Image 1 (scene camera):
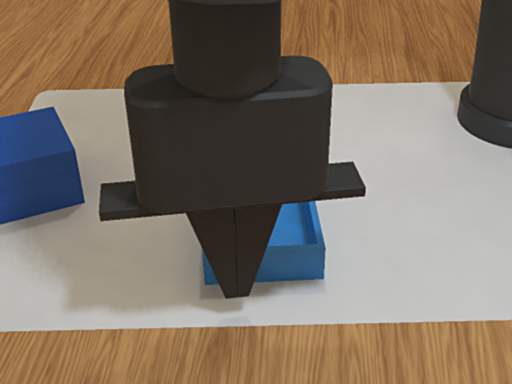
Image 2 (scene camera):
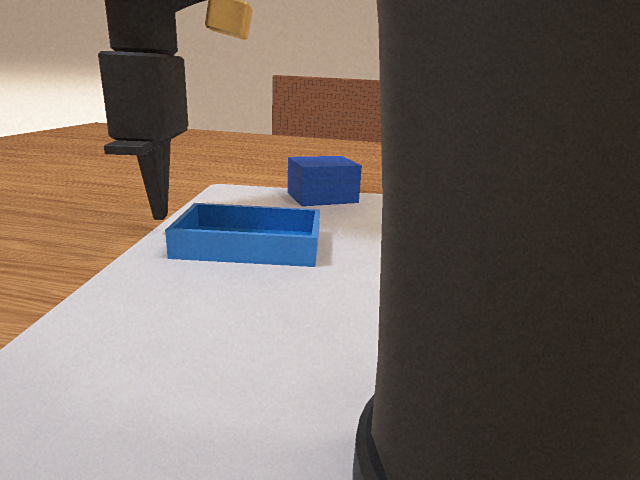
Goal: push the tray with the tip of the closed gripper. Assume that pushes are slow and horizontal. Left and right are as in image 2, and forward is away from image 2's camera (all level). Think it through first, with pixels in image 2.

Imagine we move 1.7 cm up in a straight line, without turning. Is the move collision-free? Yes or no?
Path of the gripper's tip: (160, 218) to (158, 198)
Height above the table: 1.3 cm to 3.0 cm
Nothing is in the way.
Answer: Yes
